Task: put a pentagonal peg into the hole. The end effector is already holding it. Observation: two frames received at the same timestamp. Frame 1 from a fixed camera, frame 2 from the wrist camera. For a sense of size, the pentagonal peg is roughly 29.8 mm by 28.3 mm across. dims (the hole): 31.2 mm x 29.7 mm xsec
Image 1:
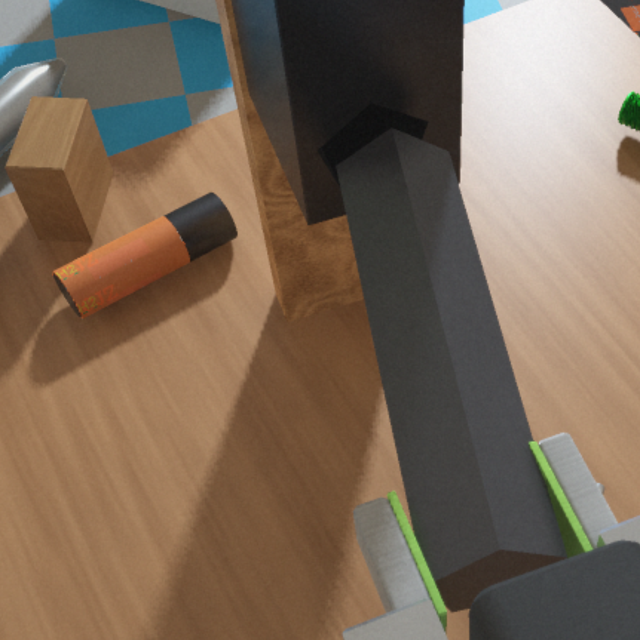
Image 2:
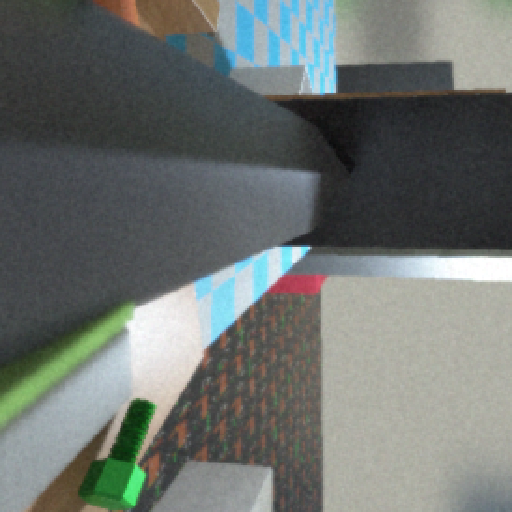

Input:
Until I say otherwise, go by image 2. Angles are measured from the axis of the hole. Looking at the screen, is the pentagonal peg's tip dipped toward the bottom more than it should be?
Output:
Yes

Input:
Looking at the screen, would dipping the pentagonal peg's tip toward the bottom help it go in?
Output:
No

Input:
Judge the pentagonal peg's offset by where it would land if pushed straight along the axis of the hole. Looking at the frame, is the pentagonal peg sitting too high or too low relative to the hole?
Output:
Too low

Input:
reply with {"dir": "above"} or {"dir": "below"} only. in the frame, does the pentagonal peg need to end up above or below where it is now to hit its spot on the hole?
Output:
{"dir": "above"}

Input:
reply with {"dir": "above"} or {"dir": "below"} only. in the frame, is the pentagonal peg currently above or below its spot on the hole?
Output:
{"dir": "below"}
